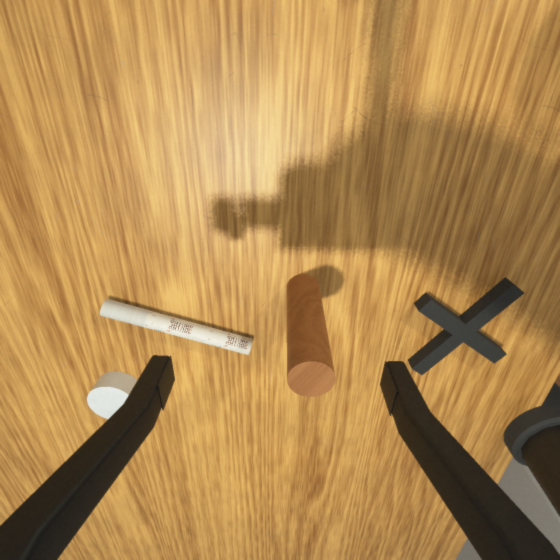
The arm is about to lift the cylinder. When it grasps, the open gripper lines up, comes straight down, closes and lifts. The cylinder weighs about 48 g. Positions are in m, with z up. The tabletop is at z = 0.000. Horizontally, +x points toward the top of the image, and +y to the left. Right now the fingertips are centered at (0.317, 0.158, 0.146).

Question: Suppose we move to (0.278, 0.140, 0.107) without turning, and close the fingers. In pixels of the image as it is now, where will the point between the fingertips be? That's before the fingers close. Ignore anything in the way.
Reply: (307, 372)

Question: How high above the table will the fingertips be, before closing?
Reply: 0.107 m

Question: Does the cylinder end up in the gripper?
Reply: Yes

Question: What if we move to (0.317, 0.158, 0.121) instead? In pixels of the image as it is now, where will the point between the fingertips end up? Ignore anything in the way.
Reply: (278, 337)

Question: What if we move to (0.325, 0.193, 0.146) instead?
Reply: (203, 356)
